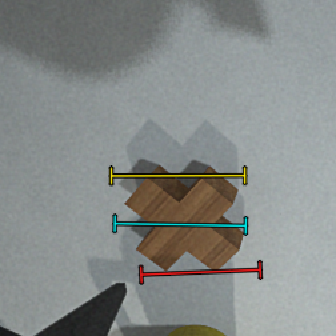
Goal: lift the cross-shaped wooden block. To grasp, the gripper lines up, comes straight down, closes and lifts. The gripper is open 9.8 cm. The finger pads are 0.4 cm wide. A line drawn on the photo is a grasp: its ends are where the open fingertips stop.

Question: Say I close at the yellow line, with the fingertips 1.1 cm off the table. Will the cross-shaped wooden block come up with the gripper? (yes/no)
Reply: no
